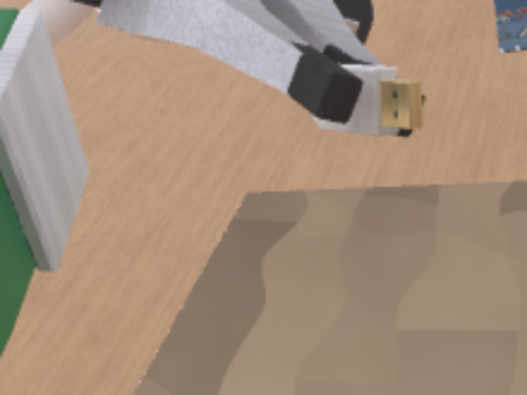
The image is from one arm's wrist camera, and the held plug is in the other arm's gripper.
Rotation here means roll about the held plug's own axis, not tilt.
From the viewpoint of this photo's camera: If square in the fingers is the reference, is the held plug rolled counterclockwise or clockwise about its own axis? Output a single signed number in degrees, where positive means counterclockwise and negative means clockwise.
+17
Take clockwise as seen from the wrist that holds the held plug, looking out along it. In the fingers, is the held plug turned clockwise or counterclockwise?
clockwise
